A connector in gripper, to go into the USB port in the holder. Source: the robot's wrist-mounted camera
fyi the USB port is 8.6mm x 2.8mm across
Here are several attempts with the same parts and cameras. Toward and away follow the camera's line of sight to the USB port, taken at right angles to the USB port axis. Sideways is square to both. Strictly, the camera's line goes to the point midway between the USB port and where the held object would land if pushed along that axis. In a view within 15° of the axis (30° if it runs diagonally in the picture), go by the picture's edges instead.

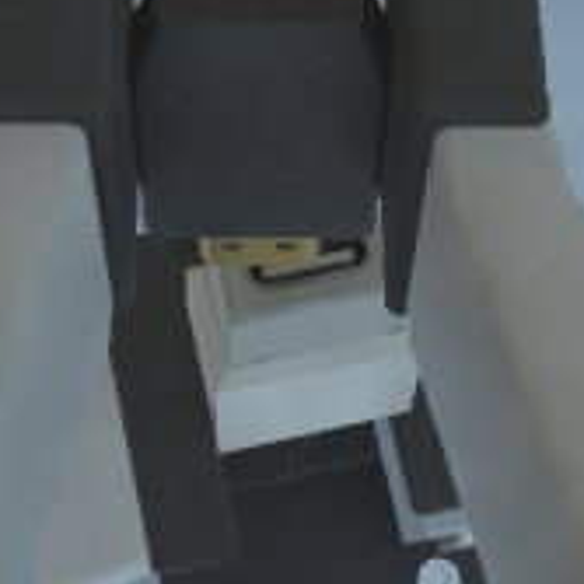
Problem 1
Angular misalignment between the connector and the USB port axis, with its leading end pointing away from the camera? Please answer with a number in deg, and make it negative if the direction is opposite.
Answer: -1
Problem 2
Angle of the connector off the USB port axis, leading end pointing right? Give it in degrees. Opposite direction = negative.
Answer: 1

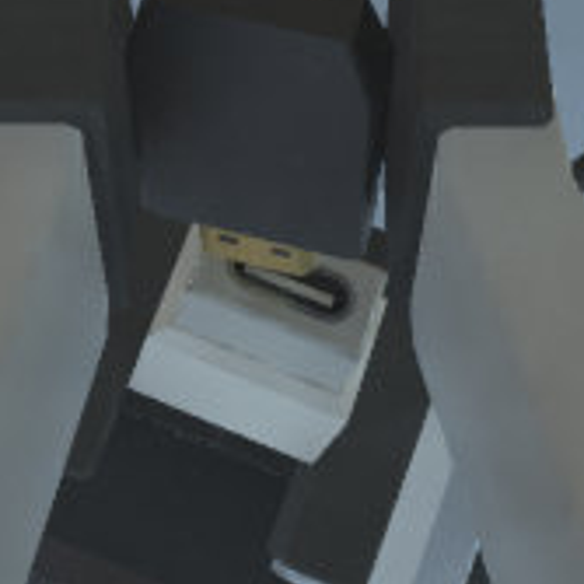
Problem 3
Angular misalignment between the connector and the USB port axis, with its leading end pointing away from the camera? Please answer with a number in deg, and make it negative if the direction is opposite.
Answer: -1
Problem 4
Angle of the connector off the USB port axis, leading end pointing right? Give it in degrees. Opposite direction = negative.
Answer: 11

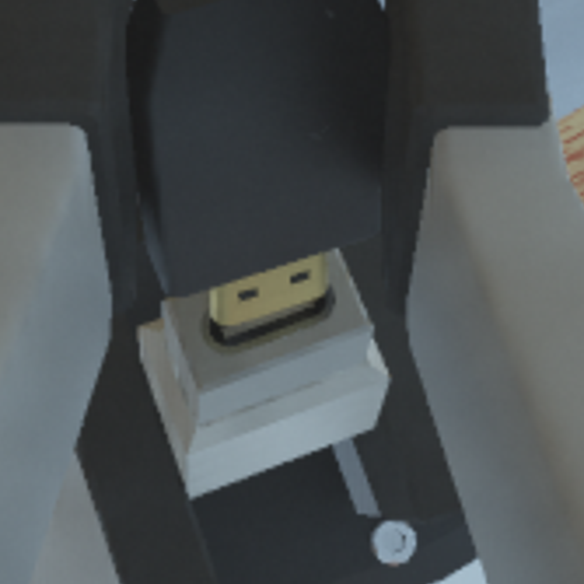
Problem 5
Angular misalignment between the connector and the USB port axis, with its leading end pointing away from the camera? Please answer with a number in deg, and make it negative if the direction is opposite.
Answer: -14
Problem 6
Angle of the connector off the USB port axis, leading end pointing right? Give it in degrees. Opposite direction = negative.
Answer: 6

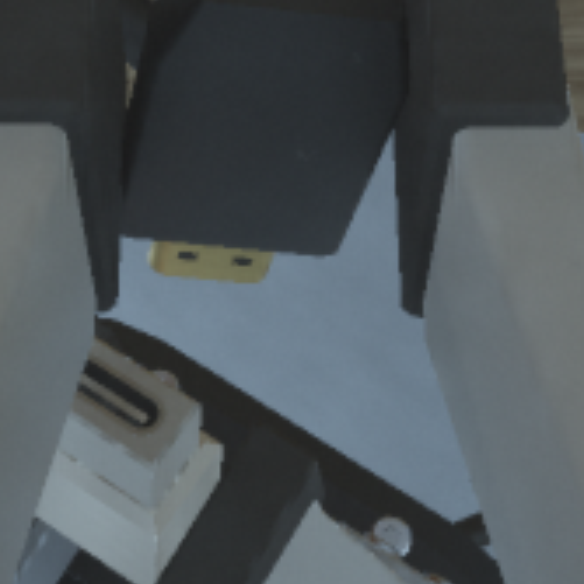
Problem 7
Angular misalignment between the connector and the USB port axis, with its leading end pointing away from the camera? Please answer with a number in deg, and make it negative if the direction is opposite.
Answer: 1
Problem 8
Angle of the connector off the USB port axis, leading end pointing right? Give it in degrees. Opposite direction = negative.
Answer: -7

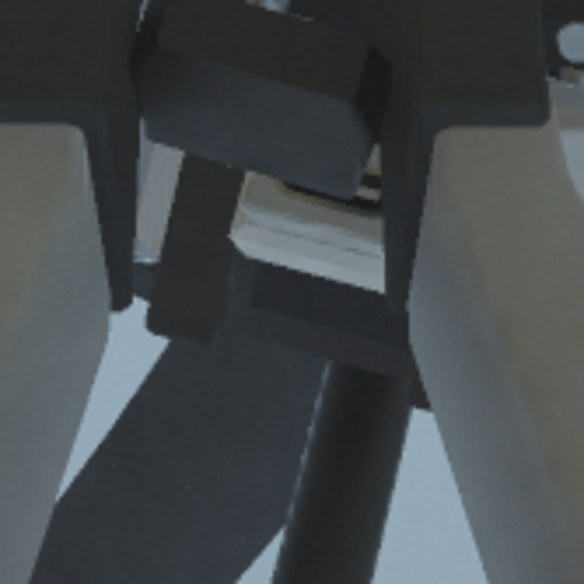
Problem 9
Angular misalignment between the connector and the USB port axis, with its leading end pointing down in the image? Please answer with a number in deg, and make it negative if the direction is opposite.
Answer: 1
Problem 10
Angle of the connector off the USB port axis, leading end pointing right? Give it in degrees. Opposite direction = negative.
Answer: -6

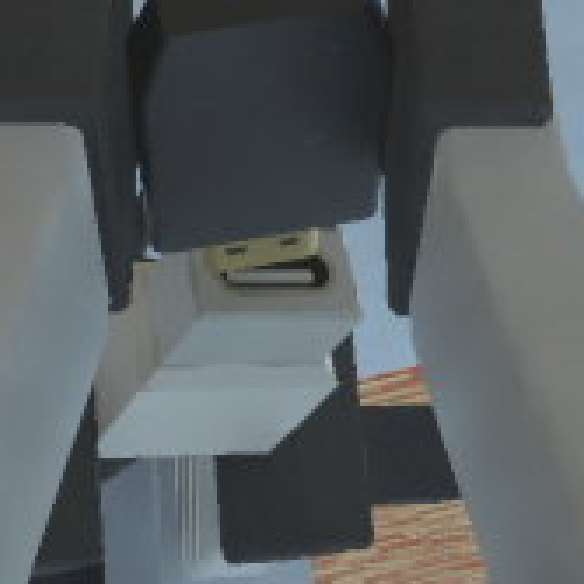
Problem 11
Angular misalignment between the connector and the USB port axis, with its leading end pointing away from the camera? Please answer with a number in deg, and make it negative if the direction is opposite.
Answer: 16
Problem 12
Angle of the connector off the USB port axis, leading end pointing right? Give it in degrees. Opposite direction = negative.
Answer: 15

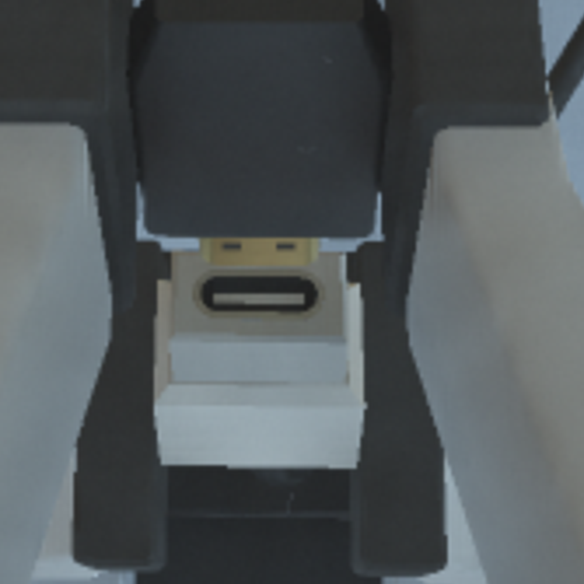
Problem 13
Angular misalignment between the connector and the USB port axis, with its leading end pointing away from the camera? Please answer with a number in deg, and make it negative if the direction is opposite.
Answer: 0
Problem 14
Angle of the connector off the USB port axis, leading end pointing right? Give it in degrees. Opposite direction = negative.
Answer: 0

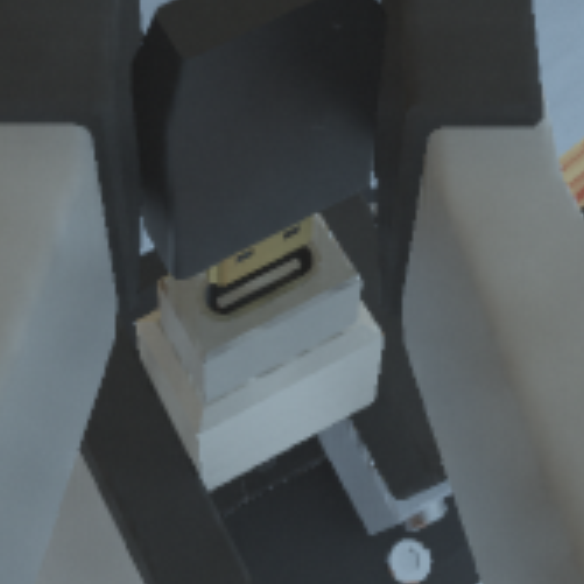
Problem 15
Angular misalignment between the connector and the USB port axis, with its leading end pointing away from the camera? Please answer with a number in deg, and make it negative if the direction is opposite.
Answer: 0
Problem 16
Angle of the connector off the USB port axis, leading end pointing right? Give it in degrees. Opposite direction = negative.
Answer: 0
